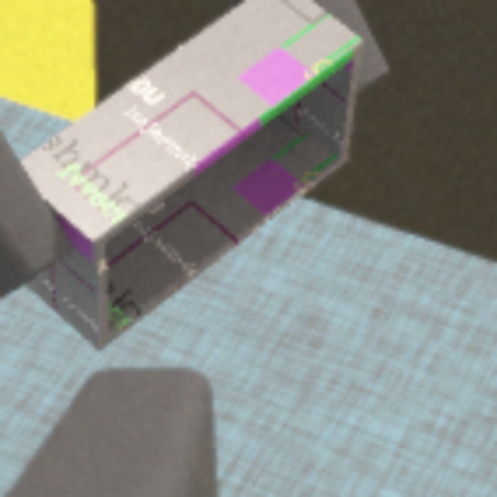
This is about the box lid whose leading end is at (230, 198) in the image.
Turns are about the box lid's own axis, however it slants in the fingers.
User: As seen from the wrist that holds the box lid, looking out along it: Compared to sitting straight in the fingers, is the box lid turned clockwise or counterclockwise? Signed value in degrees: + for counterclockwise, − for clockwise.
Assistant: -12
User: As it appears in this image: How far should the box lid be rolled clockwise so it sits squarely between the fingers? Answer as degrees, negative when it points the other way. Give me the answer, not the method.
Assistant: 12
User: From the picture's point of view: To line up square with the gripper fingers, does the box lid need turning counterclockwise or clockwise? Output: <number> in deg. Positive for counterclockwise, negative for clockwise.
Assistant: -12
